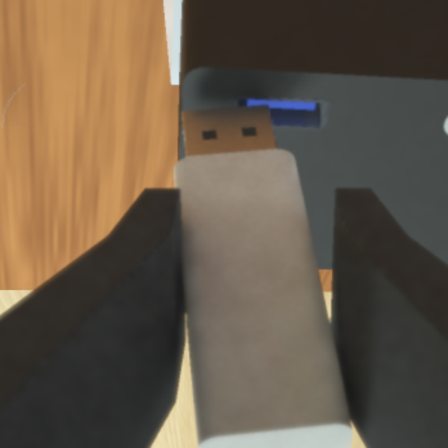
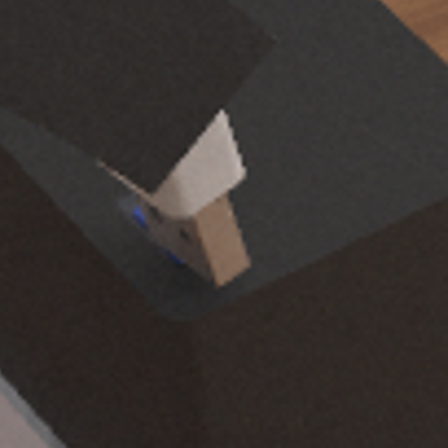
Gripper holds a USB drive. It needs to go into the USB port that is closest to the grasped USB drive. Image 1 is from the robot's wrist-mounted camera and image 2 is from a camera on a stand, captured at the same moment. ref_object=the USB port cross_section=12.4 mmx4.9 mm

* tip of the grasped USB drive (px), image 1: (225, 119)
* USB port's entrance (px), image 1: (280, 113)
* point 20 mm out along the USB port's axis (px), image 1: (288, 225)
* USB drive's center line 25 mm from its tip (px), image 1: (245, 251)
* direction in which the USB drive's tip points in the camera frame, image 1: [-0.12, -0.76, 0.63]
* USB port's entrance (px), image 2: (168, 224)
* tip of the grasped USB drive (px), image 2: (200, 252)
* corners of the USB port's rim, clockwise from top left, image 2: (117, 201), (157, 182), (218, 247), (179, 265)
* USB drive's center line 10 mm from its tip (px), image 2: (176, 182)
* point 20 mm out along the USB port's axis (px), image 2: (146, 80)
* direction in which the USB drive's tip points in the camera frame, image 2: [0.11, 0.62, 0.78]
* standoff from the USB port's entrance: 2 mm
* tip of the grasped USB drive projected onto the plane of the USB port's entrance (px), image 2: (202, 267)
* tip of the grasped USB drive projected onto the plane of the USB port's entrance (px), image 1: (225, 107)

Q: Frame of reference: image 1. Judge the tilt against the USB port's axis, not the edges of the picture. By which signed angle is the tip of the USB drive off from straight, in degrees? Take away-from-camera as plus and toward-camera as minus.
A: +7°

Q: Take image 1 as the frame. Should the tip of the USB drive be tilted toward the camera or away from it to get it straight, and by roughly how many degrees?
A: Toward the camera, 7°

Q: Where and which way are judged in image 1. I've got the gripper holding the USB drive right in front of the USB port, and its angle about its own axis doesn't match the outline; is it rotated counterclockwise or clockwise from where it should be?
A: It's rotated 6° counterclockwise from where it should be.

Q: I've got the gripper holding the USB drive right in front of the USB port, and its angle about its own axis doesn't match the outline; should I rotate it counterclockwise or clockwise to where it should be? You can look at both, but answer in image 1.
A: Rotate it 6° clockwise.

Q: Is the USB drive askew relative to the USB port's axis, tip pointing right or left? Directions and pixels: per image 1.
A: left

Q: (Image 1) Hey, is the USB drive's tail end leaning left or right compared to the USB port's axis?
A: right

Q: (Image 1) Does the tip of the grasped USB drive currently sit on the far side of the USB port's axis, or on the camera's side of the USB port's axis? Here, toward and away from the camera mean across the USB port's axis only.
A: camera's side

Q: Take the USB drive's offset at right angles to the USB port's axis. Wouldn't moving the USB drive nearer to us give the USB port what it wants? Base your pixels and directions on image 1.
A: No
